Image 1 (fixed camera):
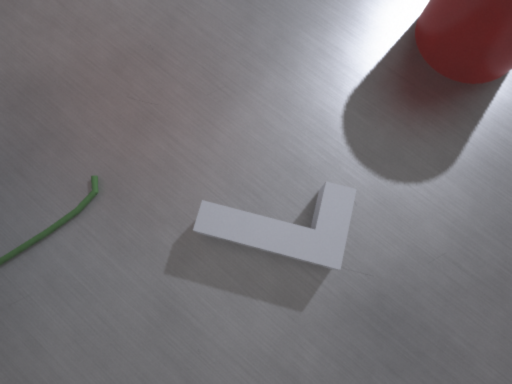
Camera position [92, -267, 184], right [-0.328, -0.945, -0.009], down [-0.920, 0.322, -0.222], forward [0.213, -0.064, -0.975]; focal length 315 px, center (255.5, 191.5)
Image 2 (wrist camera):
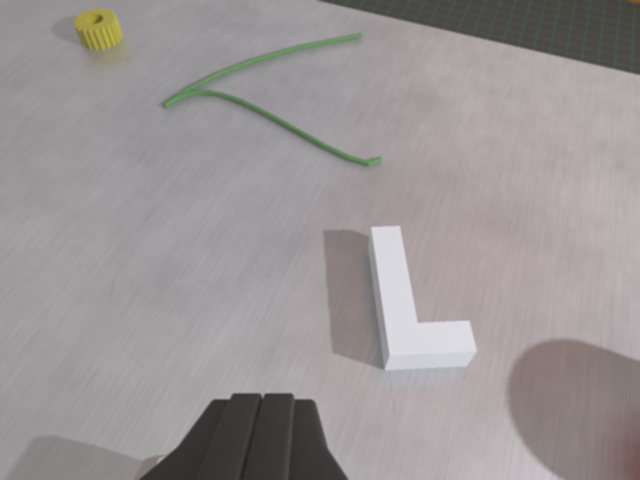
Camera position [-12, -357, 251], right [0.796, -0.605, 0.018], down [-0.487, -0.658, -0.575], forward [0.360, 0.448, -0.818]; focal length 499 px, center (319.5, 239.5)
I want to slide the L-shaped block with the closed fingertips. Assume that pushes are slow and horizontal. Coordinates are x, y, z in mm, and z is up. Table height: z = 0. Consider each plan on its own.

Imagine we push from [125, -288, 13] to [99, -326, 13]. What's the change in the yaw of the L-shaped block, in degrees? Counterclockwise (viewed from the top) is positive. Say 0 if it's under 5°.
-17

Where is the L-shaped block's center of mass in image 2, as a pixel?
[404, 306]

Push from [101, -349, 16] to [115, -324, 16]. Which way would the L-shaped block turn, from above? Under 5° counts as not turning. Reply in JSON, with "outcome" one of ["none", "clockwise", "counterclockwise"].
{"outcome": "counterclockwise"}

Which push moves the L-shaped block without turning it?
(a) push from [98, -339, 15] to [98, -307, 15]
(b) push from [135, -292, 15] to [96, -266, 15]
(a)

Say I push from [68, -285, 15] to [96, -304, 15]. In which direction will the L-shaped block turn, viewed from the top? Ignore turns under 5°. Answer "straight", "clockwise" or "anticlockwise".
anticlockwise

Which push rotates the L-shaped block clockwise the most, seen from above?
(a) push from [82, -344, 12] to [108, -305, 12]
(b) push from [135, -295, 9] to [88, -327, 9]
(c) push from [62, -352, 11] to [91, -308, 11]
(b)
